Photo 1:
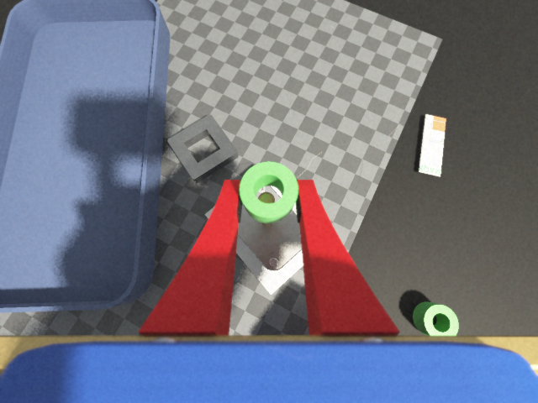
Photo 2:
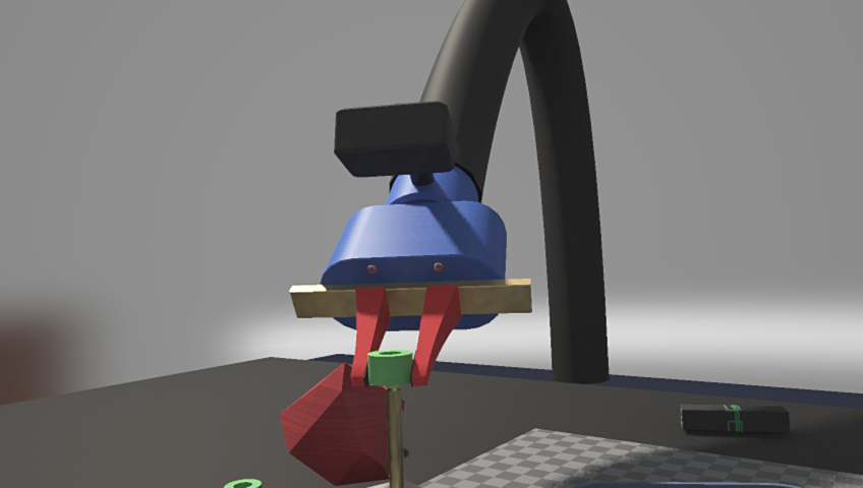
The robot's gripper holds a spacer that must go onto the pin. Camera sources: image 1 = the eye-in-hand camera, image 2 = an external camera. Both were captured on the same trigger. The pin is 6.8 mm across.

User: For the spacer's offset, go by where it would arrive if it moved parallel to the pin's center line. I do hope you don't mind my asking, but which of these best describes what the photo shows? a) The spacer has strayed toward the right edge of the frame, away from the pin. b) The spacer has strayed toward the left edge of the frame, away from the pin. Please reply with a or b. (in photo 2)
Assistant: b
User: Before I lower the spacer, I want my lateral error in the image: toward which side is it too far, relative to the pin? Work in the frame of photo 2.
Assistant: The left.
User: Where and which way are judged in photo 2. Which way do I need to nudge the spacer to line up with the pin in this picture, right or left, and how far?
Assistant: Right, 1.0 mm
